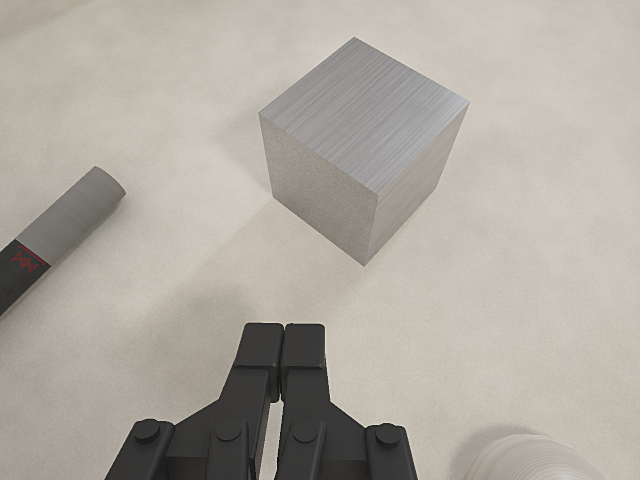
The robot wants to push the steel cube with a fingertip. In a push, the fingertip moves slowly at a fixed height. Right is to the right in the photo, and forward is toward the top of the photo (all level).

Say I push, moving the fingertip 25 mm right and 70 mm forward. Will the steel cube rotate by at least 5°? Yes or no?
Yes

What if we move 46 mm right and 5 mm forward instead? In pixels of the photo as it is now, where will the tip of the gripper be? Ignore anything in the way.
[459, 323]

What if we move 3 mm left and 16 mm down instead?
[278, 356]
